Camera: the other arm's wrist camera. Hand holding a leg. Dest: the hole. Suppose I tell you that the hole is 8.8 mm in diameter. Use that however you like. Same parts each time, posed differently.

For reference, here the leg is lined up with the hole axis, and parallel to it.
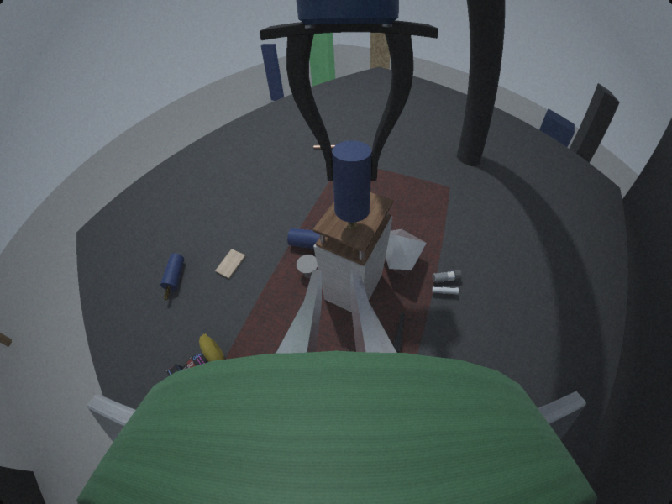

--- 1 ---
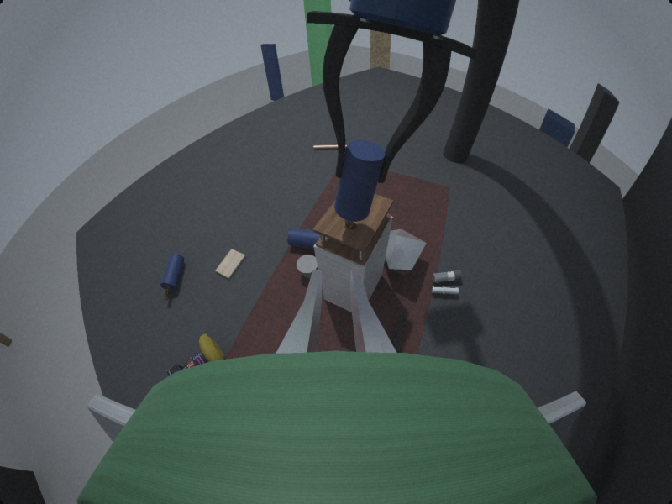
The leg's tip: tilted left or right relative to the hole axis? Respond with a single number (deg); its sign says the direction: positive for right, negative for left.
-9.6
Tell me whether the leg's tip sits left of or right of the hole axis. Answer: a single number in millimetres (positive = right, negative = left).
-3.7
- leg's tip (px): (348, 225)

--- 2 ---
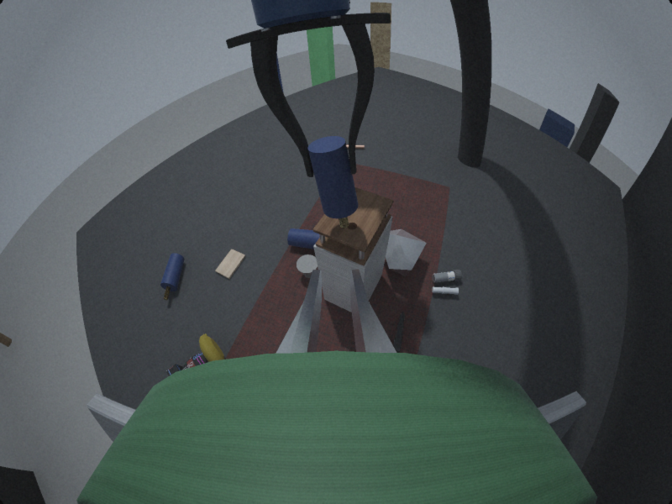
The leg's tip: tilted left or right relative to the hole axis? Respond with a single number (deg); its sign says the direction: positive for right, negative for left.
7.7
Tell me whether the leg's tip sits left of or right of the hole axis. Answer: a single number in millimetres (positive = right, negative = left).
-6.8
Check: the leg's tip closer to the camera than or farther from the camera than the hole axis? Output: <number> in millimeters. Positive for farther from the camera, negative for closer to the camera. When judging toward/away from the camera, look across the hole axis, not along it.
-1.3
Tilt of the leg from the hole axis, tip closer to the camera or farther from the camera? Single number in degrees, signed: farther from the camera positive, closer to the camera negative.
-6.4
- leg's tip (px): (344, 225)

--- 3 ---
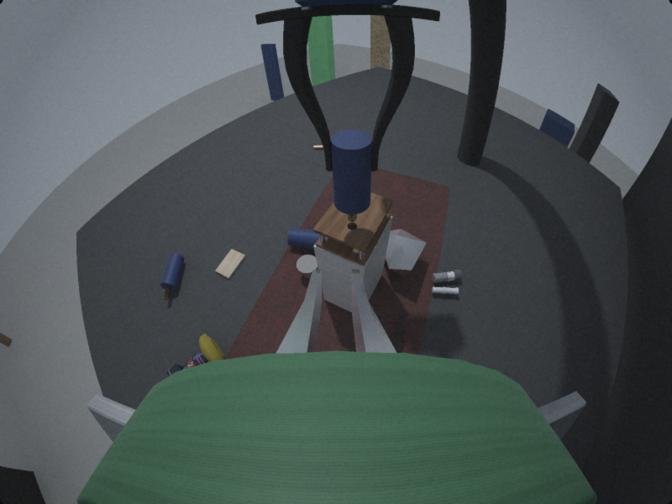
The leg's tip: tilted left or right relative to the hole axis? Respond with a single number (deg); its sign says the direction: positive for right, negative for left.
0.1
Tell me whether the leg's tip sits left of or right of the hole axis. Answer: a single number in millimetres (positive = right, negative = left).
0.1
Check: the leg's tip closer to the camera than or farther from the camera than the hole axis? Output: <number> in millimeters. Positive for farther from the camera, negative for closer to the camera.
-0.1
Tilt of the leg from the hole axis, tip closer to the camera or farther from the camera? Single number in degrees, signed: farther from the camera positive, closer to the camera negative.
0.4
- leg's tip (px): (352, 218)

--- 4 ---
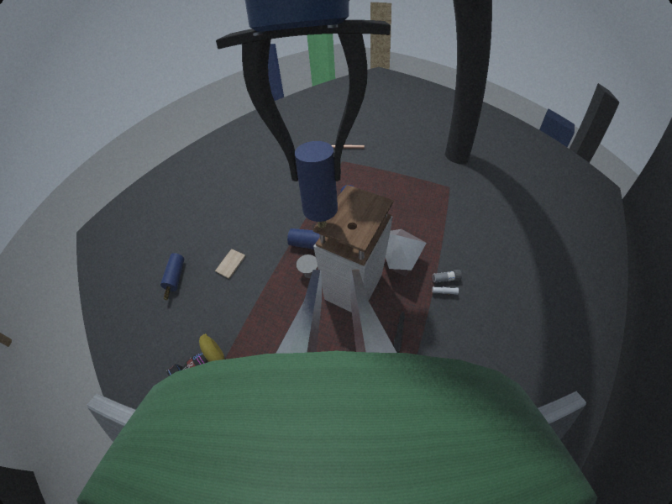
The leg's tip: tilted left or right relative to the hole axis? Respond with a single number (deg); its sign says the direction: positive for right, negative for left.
-1.0
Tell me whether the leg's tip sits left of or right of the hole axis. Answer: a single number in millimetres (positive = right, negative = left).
-27.0
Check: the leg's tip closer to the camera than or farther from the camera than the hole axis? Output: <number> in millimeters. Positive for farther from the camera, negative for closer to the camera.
3.6
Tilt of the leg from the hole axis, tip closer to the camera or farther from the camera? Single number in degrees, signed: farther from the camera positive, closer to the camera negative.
0.8
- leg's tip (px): (322, 224)

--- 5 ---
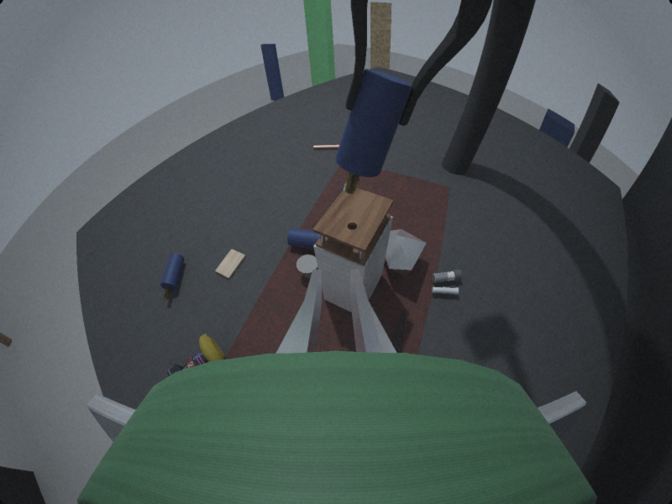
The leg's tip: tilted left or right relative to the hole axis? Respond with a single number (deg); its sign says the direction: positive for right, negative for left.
-16.5
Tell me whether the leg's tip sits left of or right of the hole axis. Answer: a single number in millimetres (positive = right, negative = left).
-2.3
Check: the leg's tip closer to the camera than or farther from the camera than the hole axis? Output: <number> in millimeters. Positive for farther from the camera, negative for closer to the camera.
-19.8
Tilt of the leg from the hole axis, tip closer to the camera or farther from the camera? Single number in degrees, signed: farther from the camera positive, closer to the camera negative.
-7.5
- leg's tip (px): (348, 190)

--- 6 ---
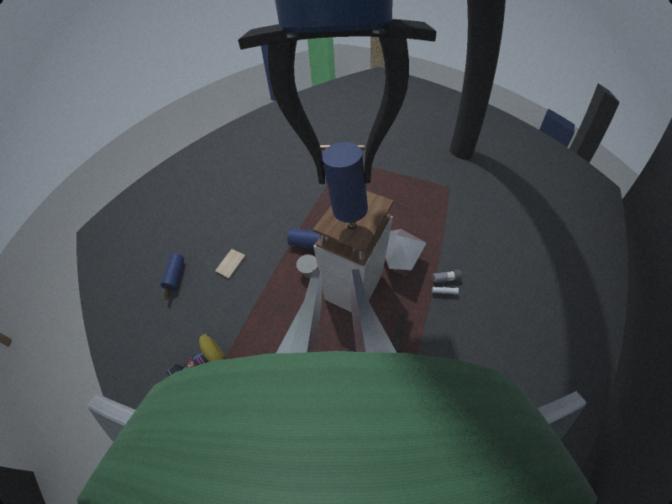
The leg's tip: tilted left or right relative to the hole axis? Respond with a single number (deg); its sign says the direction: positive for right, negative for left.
4.8
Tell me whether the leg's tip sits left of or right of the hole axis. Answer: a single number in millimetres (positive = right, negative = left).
0.1
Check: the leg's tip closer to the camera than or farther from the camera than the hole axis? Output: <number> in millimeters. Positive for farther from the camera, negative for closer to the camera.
1.4
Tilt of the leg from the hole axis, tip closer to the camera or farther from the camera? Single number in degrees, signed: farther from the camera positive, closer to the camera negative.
5.6
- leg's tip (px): (352, 223)

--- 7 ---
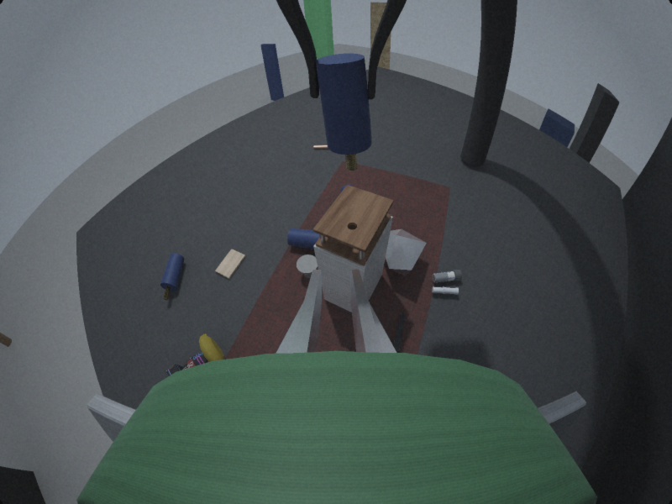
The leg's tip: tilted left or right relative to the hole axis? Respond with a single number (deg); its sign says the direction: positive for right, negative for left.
3.9
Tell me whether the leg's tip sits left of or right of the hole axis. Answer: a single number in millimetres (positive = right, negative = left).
0.0
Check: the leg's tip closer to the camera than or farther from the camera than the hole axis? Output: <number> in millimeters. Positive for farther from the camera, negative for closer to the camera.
-0.3
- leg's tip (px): (352, 168)
